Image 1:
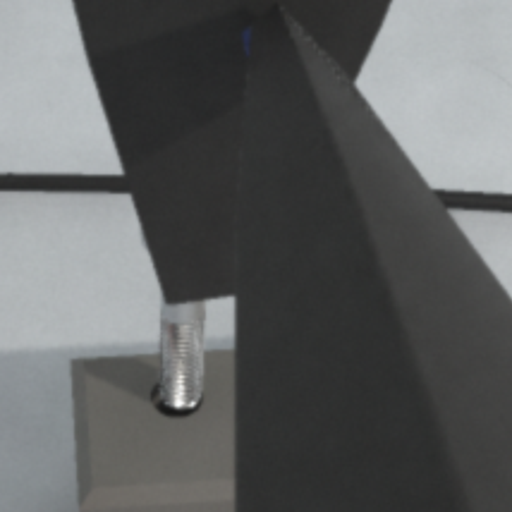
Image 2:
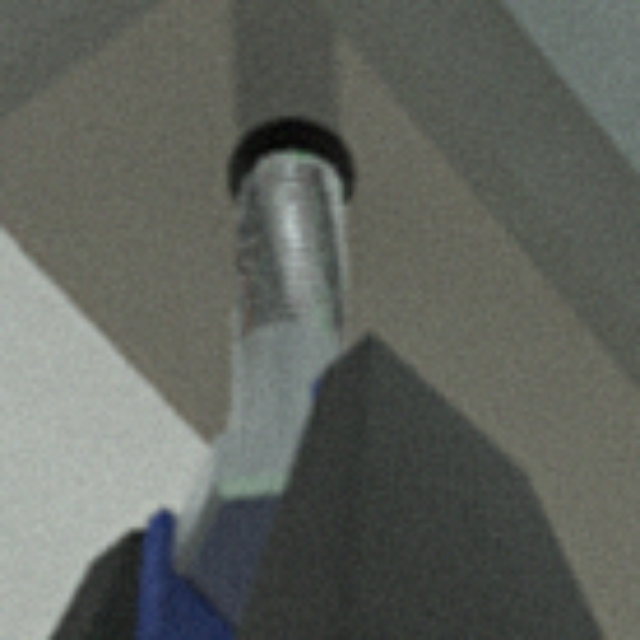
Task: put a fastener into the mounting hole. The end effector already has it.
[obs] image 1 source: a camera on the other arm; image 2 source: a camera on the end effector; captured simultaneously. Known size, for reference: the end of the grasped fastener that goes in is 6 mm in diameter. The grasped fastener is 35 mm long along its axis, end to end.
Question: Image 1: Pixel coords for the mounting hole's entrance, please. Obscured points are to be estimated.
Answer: [176, 396]

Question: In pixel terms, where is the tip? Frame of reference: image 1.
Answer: [180, 392]

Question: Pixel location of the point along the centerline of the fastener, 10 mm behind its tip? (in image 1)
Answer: [181, 346]

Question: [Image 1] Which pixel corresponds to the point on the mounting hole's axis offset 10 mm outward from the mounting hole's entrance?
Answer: [177, 351]

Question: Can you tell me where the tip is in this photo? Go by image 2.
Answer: [292, 197]

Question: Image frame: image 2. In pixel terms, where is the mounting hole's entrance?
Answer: [291, 175]

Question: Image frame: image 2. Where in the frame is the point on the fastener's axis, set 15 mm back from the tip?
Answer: [290, 336]

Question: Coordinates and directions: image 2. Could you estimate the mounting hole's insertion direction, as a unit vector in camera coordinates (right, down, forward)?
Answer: [0.00, -0.58, 0.82]

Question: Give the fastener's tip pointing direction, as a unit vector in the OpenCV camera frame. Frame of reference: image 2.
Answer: [0.00, -0.58, 0.81]

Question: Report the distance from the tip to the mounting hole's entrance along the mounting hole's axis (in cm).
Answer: 0.14

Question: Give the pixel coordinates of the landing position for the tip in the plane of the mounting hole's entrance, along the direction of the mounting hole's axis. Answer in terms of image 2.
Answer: [292, 185]

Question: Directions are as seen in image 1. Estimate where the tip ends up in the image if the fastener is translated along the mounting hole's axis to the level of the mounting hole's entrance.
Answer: [180, 398]

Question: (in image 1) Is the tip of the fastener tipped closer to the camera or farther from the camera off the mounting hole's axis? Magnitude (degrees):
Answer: 0 degrees
